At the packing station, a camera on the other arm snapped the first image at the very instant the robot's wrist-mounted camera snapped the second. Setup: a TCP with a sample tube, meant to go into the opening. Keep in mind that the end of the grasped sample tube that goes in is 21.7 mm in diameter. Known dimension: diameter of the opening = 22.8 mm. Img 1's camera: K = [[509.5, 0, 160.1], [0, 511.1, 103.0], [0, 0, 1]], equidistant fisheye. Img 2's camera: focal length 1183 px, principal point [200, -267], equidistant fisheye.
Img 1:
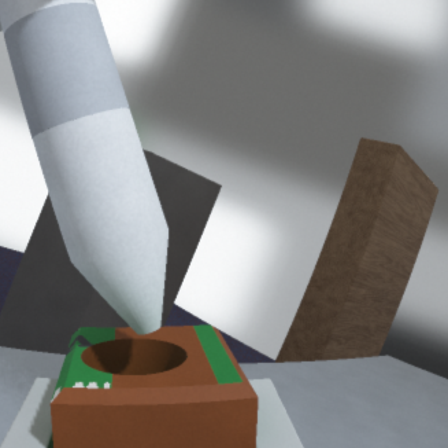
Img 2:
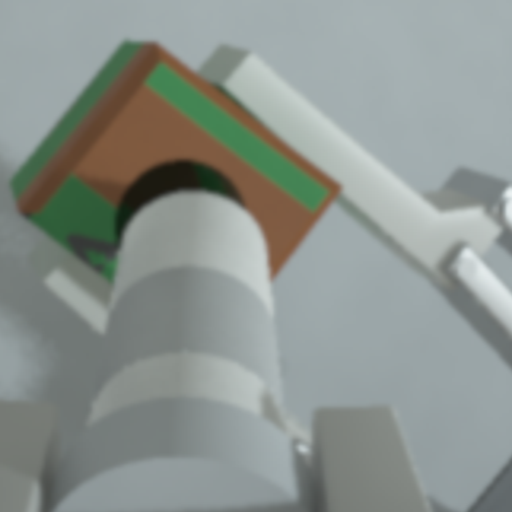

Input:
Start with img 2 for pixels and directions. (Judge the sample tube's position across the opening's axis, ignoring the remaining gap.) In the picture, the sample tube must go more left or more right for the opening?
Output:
More left

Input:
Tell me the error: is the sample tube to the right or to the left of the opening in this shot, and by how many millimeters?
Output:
To the right, 1 millimeter

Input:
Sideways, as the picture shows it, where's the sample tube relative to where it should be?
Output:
Too far right

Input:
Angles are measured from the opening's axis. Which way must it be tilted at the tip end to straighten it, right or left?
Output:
left

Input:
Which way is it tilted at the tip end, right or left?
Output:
right

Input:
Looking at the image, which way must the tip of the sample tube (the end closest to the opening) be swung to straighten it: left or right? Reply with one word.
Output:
left

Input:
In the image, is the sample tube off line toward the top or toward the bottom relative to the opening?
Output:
Toward the top

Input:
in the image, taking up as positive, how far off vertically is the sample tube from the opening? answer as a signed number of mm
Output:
+3 mm

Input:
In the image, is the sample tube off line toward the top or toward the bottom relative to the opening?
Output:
Toward the top

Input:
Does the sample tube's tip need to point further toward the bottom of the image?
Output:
Yes

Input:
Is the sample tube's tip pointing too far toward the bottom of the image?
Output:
No

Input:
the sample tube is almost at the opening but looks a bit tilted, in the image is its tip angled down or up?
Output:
its tip is angled up.
